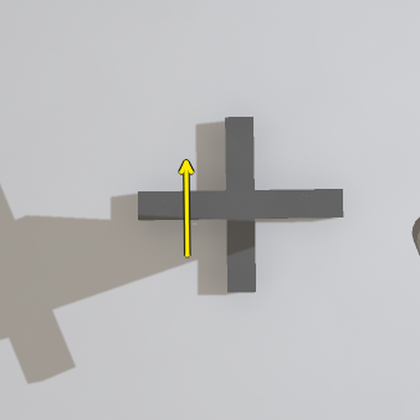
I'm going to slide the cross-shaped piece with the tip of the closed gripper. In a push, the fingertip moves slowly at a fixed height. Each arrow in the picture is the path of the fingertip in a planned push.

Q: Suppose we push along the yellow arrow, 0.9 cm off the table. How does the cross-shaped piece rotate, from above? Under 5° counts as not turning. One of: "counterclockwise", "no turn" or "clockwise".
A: clockwise
